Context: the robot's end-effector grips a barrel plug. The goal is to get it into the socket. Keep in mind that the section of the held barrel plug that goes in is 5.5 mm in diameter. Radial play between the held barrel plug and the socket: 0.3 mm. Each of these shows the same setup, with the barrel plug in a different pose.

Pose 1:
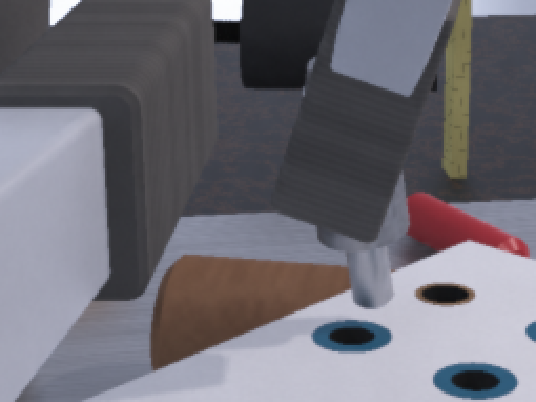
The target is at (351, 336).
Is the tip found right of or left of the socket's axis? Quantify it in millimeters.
right, 2.8 mm

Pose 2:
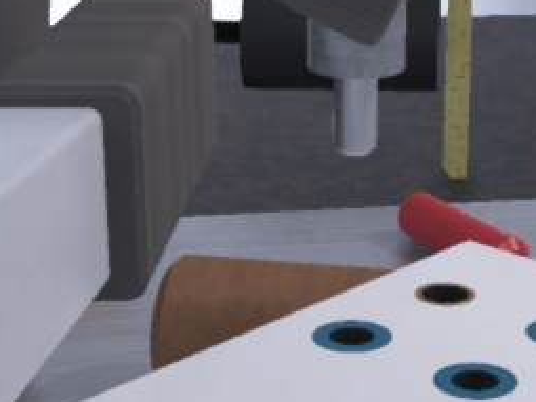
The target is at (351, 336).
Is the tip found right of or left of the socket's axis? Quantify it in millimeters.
0.0 mm

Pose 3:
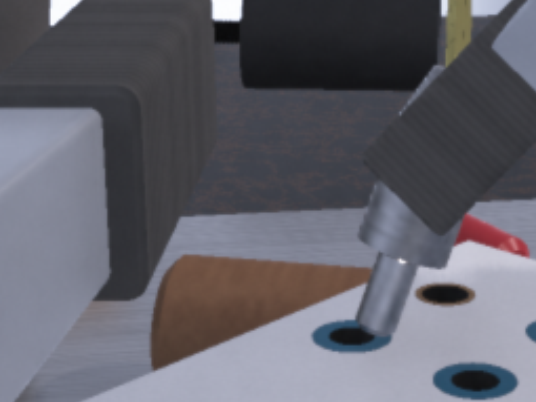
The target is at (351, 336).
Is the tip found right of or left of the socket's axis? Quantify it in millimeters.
right, 2.7 mm

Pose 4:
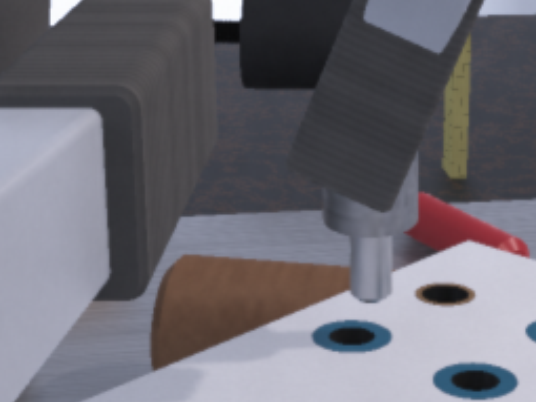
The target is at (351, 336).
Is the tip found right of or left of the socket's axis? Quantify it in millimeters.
right, 2.4 mm

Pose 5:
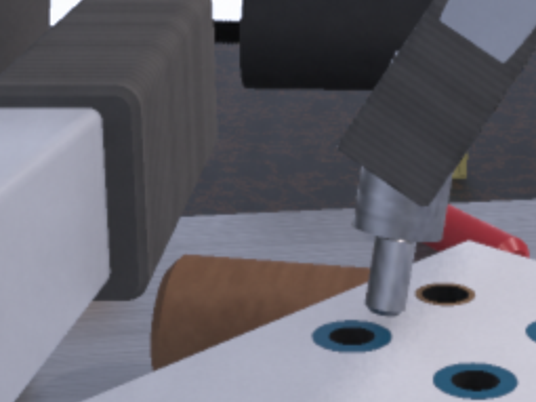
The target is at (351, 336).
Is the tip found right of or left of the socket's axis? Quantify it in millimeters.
right, 4.2 mm

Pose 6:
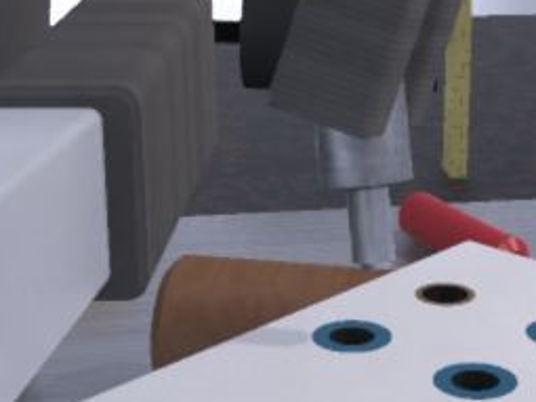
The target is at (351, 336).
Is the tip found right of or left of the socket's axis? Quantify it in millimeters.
right, 2.8 mm

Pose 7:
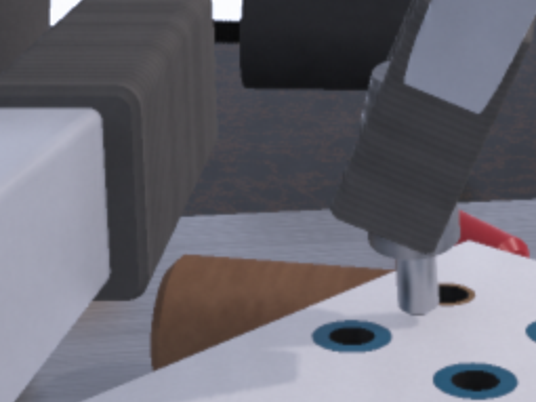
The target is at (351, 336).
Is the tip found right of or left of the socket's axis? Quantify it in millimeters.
right, 8.8 mm

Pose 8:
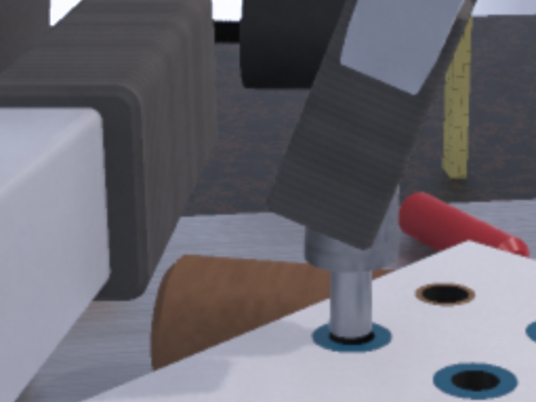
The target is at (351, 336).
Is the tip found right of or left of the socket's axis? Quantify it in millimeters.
left, 0.2 mm
